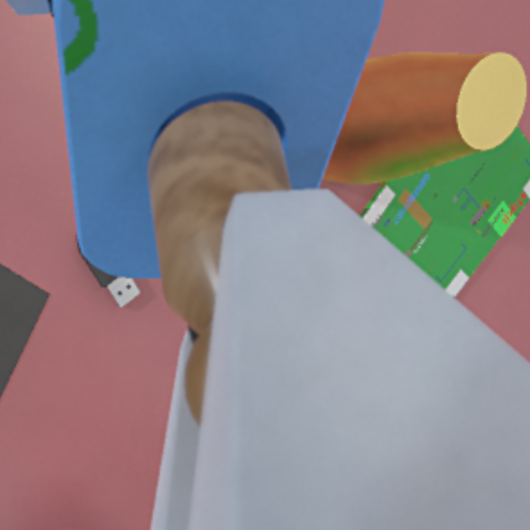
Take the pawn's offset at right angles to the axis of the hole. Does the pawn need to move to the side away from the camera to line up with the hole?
Yes
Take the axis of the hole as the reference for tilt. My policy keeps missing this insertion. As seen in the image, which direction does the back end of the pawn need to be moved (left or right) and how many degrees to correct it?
Left, 3 degrees
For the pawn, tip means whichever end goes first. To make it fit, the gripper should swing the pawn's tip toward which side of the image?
Right
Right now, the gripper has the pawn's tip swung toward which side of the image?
Left
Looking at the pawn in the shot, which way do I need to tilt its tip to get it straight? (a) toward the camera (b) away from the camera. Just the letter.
a
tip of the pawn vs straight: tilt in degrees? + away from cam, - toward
+8°
